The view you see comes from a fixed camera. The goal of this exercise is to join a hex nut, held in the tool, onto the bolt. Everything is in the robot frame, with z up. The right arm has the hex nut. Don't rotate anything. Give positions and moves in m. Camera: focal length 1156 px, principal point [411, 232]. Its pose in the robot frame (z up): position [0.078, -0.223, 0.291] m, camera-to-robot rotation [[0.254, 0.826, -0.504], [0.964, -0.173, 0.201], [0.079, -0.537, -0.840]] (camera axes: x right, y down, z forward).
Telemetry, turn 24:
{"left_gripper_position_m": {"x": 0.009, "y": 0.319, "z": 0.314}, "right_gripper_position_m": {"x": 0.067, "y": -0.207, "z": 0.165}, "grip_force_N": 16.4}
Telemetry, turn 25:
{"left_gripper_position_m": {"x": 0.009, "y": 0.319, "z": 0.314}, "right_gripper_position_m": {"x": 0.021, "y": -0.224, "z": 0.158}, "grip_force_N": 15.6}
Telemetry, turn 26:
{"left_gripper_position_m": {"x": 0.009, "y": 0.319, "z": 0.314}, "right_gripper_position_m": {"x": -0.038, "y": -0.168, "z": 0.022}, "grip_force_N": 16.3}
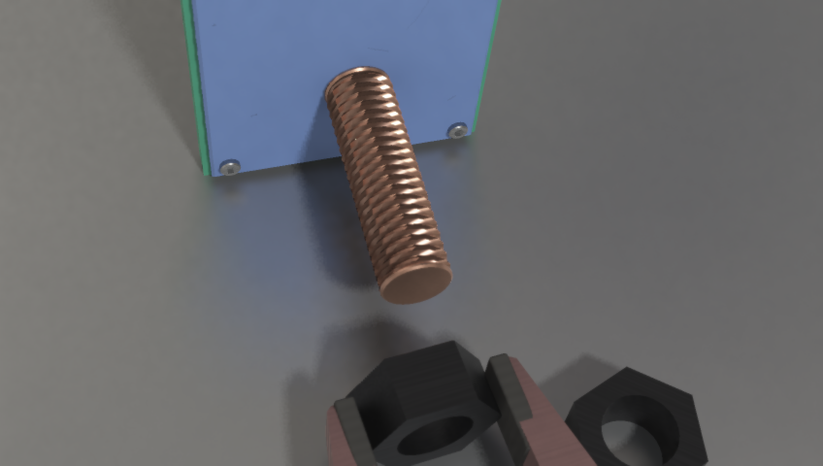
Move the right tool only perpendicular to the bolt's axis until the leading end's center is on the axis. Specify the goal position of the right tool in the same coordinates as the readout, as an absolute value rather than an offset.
{"x": -0.038, "y": -0.163, "z": 0.037}
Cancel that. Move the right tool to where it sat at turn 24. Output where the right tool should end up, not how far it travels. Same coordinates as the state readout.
{"x": 0.067, "y": -0.207, "z": 0.165}
